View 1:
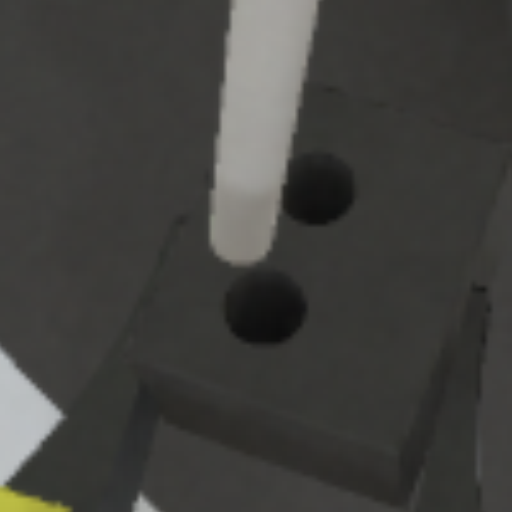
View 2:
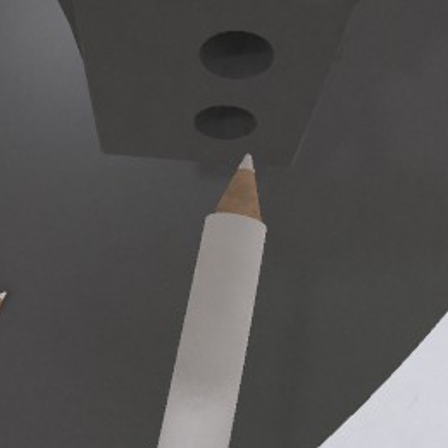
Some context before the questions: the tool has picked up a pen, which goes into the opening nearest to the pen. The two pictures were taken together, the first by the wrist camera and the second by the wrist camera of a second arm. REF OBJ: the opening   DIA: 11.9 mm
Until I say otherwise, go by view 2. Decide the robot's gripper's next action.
Tilt the pen's back end 9° right and 3° to the near side, pivoting on its leading end. Move the pen 1.8 mm left. Then push it straight in.
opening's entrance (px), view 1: (264,307)
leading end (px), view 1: (237,262)
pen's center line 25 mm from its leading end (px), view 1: (247,189)
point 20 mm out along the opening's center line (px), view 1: (249,259)
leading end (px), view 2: (248,155)
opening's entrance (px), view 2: (236,56)
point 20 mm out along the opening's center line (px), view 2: (234,169)
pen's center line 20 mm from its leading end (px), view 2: (222,297)
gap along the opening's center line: 17.9 mm
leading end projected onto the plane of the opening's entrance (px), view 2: (248,55)
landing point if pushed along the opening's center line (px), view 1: (251,305)
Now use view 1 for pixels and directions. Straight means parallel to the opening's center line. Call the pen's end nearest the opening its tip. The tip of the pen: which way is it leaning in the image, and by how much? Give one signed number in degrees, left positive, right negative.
9°
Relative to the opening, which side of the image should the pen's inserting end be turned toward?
Right
